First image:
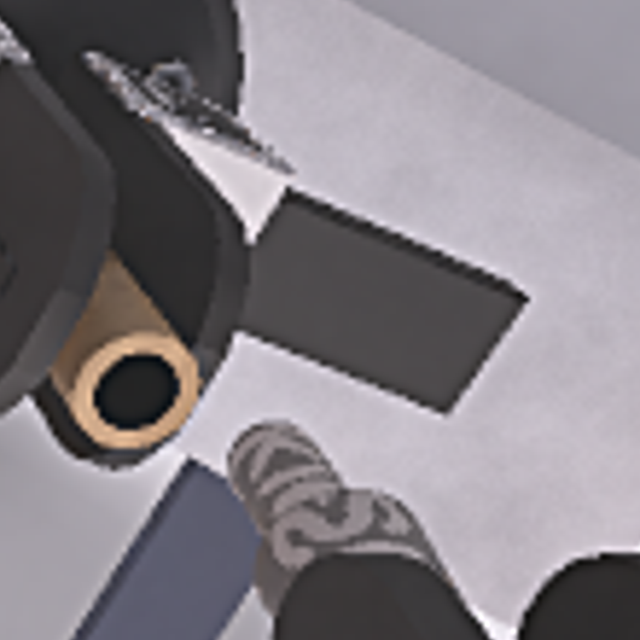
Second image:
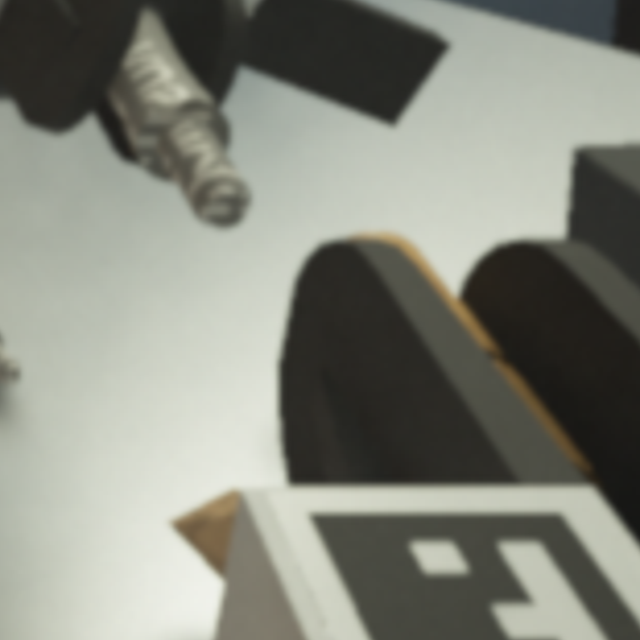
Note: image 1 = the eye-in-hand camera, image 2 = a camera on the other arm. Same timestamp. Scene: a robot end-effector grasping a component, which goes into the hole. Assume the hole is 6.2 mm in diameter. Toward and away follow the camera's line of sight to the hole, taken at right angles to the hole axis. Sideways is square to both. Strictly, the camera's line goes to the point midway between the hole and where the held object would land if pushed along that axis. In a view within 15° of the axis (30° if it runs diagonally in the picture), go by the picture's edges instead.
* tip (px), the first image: (262, 449)
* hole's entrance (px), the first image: (136, 391)
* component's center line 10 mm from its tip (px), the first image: (316, 529)
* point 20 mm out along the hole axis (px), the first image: (226, 525)
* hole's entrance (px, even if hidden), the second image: (364, 284)
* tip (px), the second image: (227, 211)
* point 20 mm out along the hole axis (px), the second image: (281, 162)
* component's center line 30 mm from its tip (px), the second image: (141, 74)
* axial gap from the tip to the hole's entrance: 23.2 mm
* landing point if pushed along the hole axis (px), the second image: (311, 356)
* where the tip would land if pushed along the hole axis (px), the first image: (150, 301)
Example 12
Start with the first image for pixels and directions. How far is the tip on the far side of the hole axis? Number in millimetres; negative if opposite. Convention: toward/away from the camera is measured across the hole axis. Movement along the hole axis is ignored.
-5.6
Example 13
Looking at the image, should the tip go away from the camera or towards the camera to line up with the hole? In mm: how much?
away, 5.6 mm
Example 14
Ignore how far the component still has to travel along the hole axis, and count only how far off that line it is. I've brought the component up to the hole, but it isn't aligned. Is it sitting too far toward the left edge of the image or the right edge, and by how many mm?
The right edge, 4.5 mm
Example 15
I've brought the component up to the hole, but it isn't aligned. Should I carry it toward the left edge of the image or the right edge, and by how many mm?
The left edge, 4.5 mm
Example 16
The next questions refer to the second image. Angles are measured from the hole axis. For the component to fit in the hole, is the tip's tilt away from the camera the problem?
Yes
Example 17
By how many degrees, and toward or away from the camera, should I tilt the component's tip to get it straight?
2.0 degrees, toward the camera.
